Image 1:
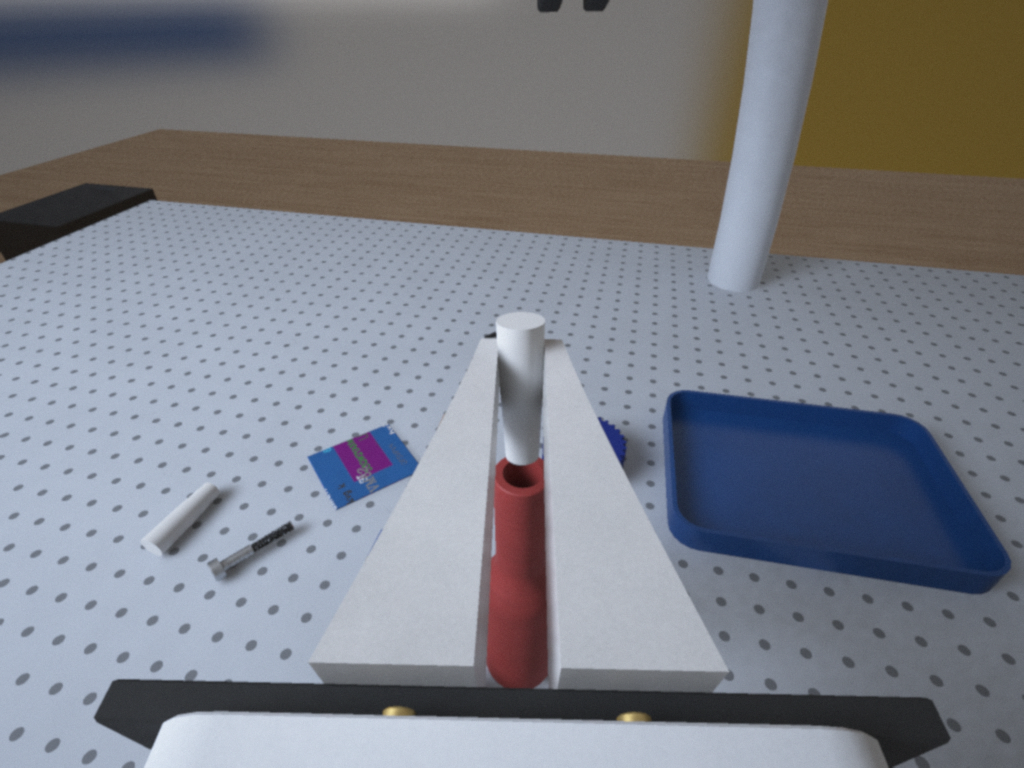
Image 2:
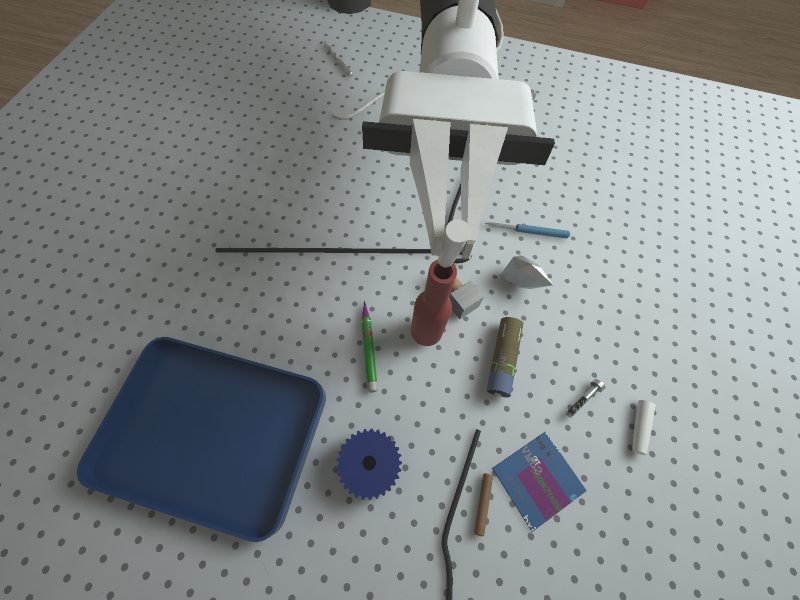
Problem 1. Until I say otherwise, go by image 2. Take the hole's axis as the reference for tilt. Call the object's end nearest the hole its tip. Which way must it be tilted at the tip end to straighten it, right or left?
right

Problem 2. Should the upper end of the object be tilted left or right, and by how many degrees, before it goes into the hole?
Left, 3 degrees

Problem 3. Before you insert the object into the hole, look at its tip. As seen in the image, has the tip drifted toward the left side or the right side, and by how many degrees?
The left side, 3 degrees

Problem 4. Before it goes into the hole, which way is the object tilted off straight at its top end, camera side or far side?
Camera side

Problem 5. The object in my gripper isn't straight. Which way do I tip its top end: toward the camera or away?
Away from the camera.

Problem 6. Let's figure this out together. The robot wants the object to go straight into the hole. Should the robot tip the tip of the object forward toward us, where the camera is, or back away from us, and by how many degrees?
Forward toward us, 9 degrees.

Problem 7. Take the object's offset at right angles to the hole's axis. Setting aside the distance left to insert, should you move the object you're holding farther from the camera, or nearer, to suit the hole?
Nearer

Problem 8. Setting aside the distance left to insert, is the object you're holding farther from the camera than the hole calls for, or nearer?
Farther
